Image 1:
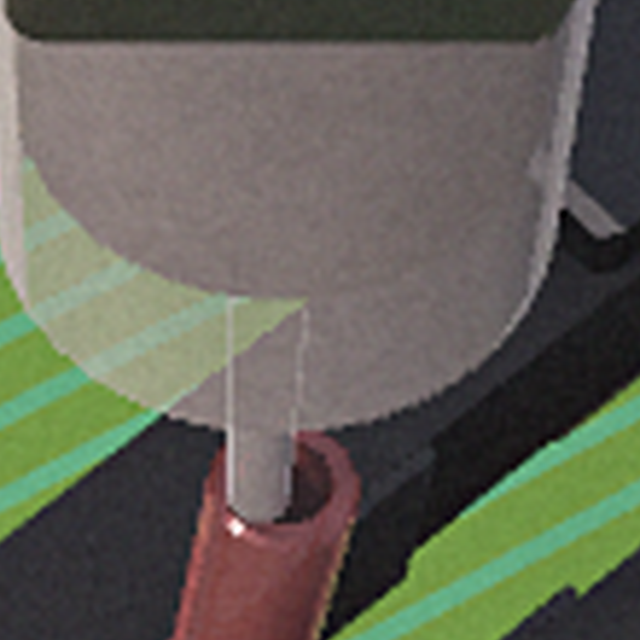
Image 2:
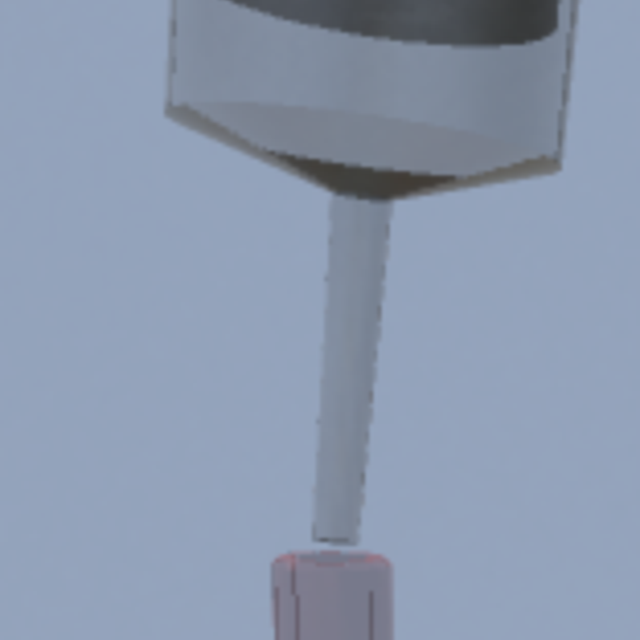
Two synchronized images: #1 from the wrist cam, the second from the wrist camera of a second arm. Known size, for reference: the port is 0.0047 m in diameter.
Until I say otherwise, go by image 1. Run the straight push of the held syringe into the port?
Not yet. Swing the held syringe's back end 5.8° right, pivoting on its tip. Move the held syringe 1.1 mm right and 1.6 mm to the far side. Then guide it straight in.
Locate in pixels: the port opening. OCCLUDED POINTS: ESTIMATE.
[286, 481]
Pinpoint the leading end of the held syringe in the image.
[258, 496]
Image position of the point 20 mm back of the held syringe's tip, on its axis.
[271, 248]
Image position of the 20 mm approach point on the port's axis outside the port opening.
[345, 252]
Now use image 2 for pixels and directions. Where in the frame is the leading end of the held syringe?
[335, 541]
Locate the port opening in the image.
[331, 557]
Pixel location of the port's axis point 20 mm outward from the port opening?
[323, 213]
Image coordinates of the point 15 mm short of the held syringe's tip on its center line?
[354, 293]
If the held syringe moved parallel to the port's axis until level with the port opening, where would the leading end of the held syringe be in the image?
[335, 553]
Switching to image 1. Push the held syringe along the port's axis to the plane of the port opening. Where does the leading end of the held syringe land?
[256, 503]
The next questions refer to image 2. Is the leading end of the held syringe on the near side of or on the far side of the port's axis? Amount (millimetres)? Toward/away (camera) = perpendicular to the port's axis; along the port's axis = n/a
1.9 mm to the far side
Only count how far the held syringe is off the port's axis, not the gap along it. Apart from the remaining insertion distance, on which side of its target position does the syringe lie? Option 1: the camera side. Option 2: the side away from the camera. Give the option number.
2
